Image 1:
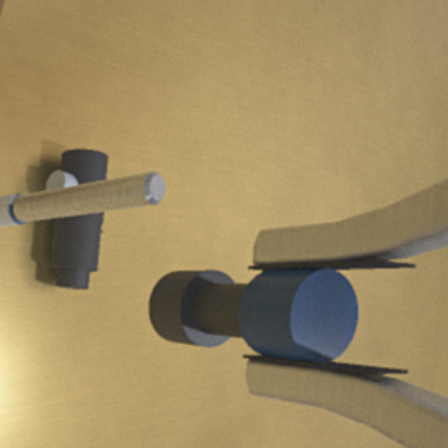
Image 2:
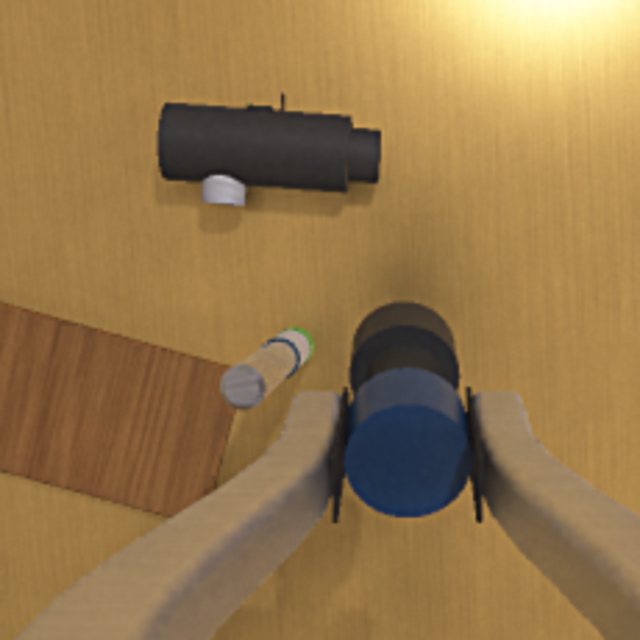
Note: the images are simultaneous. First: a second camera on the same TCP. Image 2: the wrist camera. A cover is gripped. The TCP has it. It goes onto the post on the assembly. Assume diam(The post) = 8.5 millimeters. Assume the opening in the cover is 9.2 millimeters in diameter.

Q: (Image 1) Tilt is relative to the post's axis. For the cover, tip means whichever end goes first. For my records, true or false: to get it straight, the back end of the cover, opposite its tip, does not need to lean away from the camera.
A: False
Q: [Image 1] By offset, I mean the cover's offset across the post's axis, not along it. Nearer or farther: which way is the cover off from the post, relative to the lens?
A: Farther
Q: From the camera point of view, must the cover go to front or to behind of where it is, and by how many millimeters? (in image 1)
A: To front, 4 mm
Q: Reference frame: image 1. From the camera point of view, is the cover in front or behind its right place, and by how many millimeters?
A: Behind, 4 mm
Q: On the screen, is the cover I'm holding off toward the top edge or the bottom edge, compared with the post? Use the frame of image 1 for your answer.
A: bottom
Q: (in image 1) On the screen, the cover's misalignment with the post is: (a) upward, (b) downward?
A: (b) downward
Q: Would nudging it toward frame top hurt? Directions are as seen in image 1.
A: No
